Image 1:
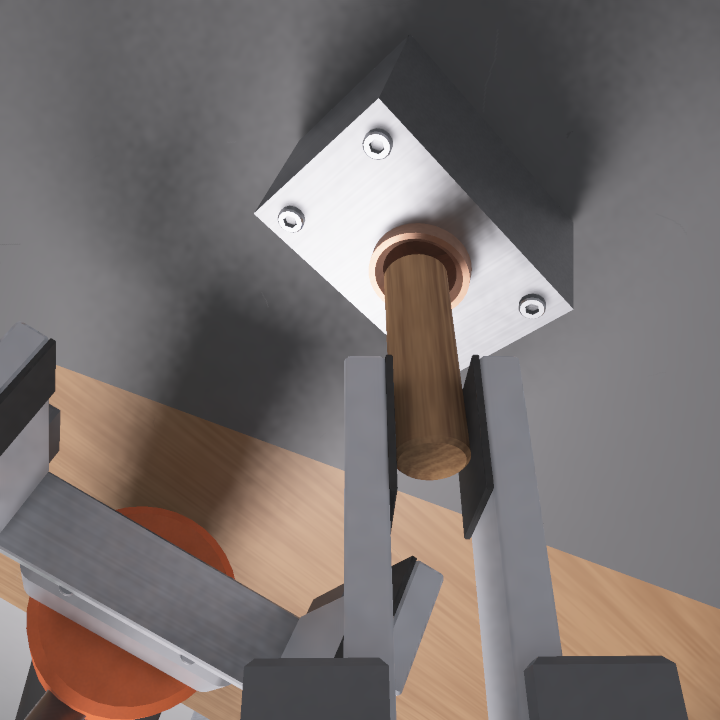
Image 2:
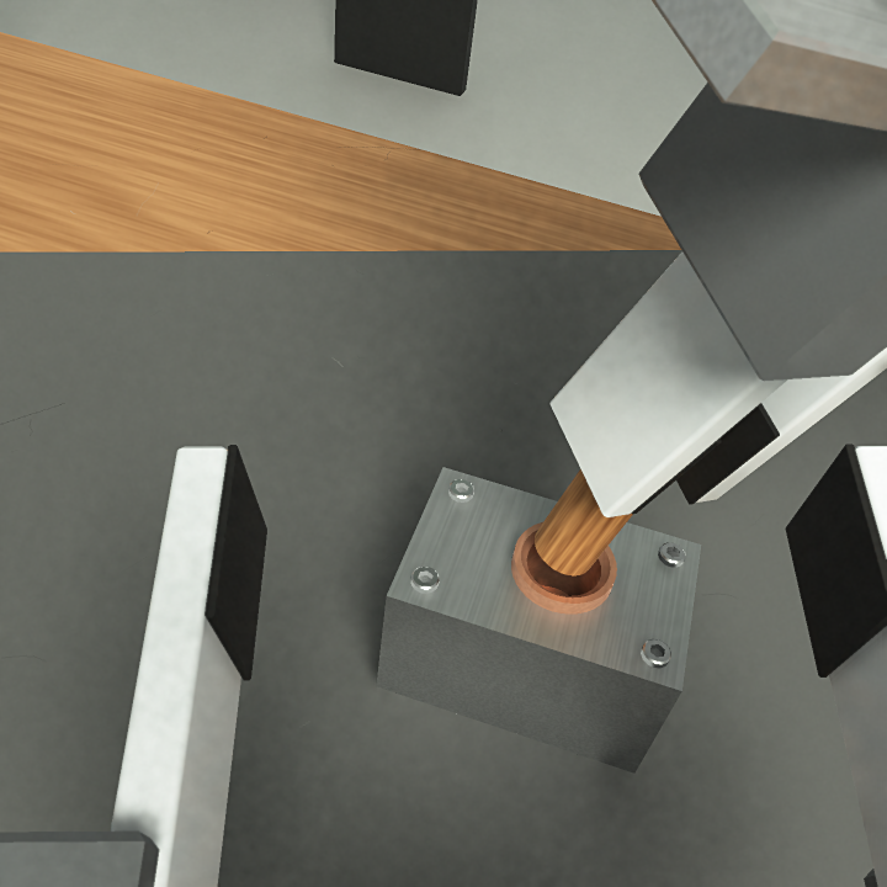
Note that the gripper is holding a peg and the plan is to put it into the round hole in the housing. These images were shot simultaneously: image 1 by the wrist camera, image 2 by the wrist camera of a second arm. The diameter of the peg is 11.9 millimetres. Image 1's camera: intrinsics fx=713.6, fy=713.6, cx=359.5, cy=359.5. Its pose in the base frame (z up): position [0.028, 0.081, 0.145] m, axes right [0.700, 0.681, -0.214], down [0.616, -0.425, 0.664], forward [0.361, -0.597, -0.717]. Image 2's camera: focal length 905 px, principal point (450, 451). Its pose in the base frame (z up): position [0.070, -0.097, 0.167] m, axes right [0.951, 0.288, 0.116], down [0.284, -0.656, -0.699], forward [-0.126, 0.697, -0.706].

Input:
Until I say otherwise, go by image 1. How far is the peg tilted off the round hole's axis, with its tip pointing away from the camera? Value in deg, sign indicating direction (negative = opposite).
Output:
-4.3
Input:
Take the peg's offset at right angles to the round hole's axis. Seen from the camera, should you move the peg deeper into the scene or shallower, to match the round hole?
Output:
Deeper
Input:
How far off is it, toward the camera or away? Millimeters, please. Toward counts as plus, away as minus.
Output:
+1 mm
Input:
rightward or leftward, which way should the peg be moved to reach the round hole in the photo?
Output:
rightward
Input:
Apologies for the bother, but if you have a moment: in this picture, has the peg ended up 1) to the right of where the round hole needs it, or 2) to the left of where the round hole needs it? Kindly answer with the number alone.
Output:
2
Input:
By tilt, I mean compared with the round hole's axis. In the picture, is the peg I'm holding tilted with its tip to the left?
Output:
Yes
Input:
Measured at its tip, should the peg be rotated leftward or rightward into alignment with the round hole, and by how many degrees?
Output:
Rightward, 13.7°
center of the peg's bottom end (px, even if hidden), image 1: (415, 275)
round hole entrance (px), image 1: (418, 276)
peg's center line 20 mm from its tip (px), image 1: (422, 355)
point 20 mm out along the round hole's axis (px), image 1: (400, 344)
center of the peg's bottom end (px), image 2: (561, 551)
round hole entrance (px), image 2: (565, 560)
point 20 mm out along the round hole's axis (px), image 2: (589, 488)
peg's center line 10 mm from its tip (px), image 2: (586, 518)
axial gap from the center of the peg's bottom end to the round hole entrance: 1 mm
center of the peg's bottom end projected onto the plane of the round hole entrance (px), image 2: (560, 556)
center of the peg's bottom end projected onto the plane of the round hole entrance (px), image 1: (416, 271)
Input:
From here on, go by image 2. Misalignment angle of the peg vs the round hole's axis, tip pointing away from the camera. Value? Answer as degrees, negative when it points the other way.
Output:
-5.1
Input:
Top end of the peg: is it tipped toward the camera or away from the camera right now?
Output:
away
